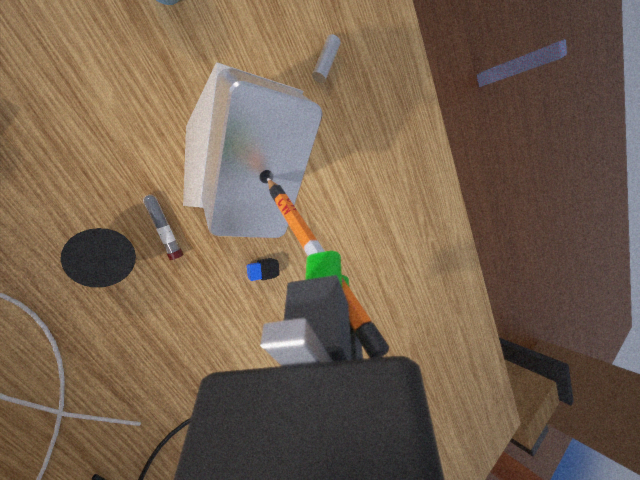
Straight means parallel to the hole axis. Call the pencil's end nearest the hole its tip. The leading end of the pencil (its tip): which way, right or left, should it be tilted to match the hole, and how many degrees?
Right, 3°
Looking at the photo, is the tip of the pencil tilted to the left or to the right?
To the left.
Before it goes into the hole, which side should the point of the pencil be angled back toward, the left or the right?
It should be angled back toward the right.
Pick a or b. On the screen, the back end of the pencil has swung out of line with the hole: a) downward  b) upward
a
